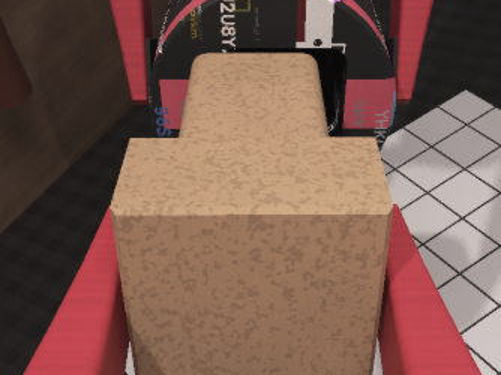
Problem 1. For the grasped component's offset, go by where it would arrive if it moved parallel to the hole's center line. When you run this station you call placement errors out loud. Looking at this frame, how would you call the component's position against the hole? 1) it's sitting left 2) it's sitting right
1

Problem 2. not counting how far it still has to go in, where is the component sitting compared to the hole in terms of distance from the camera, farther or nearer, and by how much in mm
nearer, 2.4 mm

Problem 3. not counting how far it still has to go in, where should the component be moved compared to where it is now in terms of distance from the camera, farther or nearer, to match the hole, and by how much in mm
farther, 2.4 mm

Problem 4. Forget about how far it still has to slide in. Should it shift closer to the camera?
No

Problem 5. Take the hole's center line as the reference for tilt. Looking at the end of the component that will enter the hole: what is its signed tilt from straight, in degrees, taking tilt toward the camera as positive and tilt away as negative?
-3°
